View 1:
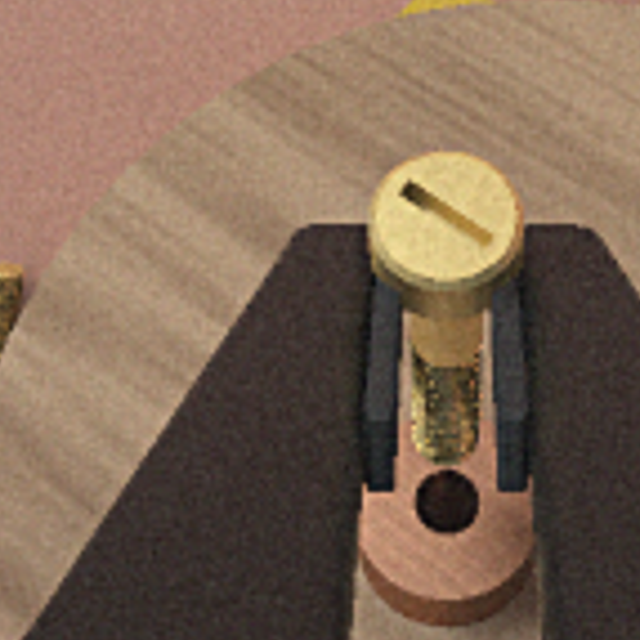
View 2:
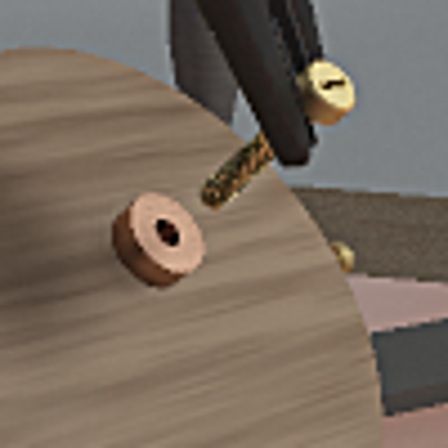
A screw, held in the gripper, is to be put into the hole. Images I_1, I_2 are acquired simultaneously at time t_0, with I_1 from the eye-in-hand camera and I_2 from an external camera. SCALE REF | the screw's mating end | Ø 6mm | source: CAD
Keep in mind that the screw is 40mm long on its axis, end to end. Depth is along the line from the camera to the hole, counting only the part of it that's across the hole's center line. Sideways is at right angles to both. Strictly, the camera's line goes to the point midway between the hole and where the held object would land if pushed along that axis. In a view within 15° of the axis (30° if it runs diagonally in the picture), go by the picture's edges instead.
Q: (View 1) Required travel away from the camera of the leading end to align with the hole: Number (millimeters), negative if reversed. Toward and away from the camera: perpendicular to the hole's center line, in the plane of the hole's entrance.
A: -0.1
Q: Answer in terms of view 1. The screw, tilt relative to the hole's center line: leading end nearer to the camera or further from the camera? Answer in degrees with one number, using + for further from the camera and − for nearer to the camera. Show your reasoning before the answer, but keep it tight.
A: If it were straight, the screw would be seen about 25° from end-on
It's seen about 22° from end-on
Its back end leans 25 - 22 = 3° nearer to the camera, so its leading end points further from the camera
=> 3
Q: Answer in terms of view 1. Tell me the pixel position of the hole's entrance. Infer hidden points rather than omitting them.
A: (447, 502)
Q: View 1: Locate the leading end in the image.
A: (446, 435)
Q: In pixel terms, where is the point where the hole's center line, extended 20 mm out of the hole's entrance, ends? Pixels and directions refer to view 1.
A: (446, 403)
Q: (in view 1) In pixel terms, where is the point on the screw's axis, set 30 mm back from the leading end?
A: (446, 277)
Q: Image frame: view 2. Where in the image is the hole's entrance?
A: (167, 232)
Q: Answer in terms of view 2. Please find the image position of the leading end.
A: (210, 198)
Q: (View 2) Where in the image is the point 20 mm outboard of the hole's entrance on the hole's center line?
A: (229, 181)
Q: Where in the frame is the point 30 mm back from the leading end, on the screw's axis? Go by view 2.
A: (301, 113)
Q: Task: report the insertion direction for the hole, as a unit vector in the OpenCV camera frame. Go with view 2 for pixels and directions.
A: [-0.63, 0.49, 0.60]
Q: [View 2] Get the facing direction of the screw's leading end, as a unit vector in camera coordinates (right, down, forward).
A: [-0.59, 0.52, 0.61]
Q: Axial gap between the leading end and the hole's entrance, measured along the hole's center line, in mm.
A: 13.8 mm
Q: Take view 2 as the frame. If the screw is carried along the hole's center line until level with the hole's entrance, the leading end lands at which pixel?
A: (167, 232)
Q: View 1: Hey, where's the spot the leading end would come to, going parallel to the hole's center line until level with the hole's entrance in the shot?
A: (447, 501)
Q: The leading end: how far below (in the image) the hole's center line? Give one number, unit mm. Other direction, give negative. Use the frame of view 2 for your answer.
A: 0.1
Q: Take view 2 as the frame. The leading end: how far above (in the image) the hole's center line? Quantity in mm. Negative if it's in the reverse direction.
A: -0.1
